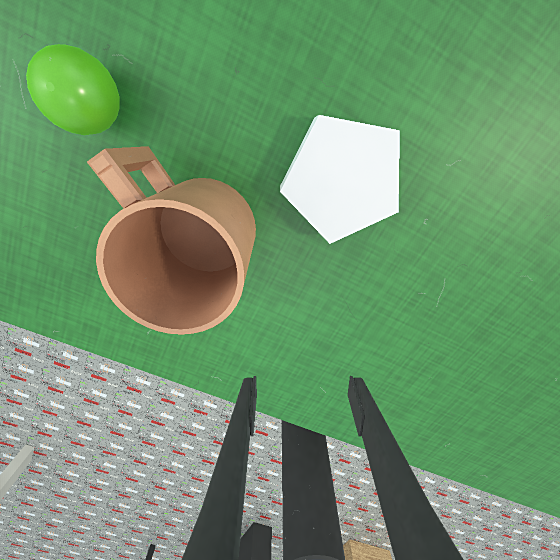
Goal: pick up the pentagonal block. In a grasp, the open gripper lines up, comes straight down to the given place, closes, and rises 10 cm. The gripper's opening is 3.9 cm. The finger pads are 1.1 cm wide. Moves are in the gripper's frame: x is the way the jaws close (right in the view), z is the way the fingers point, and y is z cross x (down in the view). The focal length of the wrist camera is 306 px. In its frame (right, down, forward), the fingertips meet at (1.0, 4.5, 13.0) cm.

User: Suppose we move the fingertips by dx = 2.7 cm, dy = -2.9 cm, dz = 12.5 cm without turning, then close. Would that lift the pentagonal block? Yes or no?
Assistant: No
